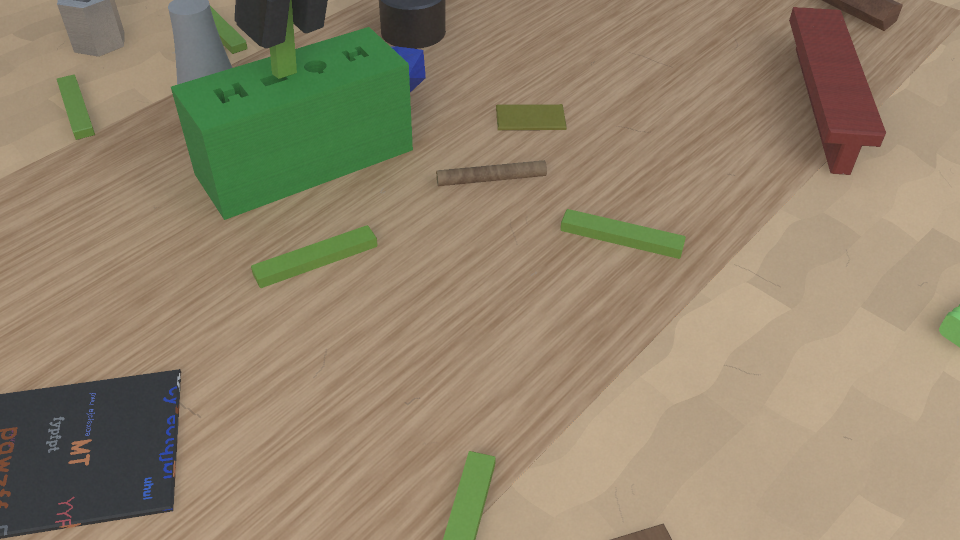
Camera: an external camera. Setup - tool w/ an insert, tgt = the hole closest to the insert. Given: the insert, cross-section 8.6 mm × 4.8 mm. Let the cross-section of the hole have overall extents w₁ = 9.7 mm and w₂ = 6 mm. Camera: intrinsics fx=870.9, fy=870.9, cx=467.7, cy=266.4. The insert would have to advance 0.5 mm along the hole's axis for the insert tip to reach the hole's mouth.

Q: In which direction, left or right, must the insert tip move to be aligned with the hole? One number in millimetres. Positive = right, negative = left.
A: -4

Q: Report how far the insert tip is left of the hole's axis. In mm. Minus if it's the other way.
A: -4
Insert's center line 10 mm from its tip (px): (282, 51)

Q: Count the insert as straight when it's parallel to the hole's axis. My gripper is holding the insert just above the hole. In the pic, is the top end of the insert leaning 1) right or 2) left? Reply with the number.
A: 1

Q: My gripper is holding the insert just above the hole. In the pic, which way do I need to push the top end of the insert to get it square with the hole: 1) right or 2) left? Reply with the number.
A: 2
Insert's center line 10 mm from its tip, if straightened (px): (280, 52)
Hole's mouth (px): (273, 79)
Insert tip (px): (284, 74)
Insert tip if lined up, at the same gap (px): (273, 78)
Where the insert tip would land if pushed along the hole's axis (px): (284, 75)

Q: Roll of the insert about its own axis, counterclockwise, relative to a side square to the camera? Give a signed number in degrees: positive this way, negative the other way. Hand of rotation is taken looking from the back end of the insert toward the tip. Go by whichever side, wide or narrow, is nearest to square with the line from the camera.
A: 31

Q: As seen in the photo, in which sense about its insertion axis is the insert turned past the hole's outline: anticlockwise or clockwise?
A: anticlockwise

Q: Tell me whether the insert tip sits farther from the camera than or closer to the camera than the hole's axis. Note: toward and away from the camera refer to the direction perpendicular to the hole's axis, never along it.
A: Farther

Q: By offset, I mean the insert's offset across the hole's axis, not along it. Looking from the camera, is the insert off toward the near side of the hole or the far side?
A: Far side
